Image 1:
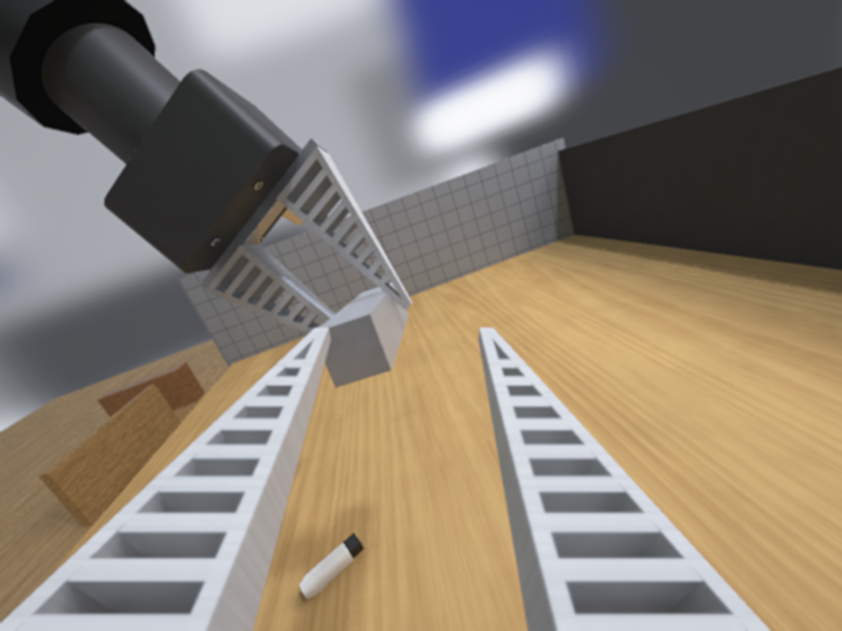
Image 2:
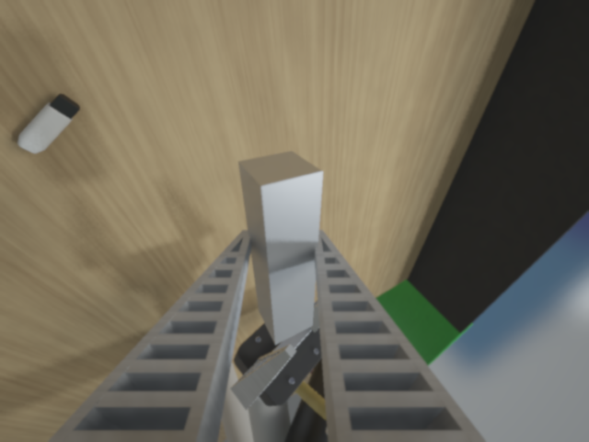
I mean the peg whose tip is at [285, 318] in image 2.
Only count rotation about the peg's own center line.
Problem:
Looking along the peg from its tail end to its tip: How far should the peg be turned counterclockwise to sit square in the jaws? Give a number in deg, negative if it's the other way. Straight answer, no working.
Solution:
-28
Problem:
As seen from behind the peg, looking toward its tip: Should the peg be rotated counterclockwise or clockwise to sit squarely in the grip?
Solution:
Clockwise
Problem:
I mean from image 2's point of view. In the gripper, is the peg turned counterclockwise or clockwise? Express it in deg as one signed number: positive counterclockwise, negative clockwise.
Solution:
+28
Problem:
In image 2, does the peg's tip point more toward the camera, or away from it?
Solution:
Away
